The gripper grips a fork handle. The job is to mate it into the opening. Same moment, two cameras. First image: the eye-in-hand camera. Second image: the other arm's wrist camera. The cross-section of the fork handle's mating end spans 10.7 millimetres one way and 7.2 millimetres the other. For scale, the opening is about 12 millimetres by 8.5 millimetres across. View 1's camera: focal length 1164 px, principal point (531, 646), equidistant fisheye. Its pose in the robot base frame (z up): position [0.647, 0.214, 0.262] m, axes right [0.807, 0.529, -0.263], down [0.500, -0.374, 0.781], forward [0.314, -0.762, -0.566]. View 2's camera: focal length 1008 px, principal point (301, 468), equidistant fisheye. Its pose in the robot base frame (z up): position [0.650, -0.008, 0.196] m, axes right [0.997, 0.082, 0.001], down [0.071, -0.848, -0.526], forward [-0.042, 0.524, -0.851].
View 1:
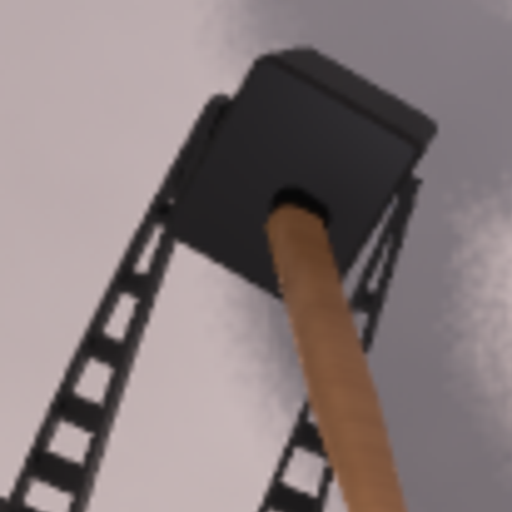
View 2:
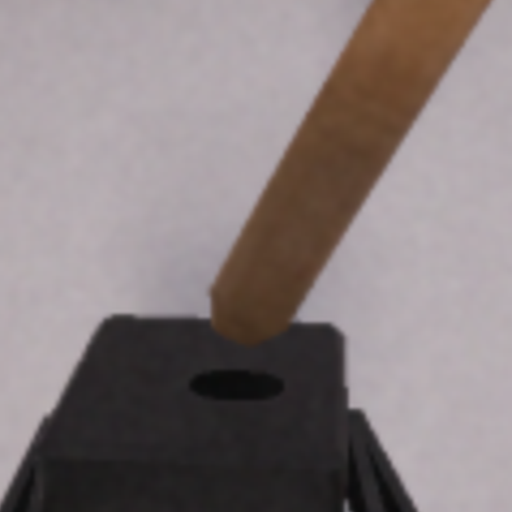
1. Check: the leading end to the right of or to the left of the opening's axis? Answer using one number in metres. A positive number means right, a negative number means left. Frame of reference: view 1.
0.000
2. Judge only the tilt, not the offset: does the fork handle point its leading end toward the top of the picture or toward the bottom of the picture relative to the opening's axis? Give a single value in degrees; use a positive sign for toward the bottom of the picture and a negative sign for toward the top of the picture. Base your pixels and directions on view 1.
-20.6
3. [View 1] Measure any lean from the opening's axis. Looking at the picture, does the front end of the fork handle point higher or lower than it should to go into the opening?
higher
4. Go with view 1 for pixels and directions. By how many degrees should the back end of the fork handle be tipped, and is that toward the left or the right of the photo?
16.4°, toward the left.
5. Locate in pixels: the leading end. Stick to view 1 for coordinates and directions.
(292, 217)
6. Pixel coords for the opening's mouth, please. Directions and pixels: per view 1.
(299, 212)
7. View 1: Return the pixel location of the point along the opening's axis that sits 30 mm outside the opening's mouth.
(267, 244)
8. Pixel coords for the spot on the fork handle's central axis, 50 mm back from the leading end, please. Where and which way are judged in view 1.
(339, 382)
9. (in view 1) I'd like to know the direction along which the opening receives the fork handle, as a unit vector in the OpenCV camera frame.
[-0.01, -0.52, 0.85]
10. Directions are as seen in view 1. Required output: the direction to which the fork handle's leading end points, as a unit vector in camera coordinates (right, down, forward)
[-0.29, -0.76, 0.58]
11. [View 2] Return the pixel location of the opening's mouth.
(236, 385)
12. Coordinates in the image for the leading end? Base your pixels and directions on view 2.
(235, 331)
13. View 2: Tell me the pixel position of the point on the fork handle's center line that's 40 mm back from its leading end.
(400, 51)
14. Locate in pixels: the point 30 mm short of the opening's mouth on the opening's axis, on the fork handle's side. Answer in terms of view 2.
(240, 149)
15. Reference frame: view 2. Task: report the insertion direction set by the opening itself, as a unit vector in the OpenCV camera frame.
[-0.04, 0.86, 0.51]
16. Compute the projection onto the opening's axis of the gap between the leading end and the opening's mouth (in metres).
0.007 m
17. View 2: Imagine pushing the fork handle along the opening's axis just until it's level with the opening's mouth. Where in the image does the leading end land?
(234, 384)
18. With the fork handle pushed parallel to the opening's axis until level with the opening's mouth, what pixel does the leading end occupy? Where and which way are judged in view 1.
(299, 210)
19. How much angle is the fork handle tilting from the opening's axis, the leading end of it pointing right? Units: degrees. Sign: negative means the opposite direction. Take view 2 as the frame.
-24.7
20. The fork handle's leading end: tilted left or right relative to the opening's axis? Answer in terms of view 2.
Left
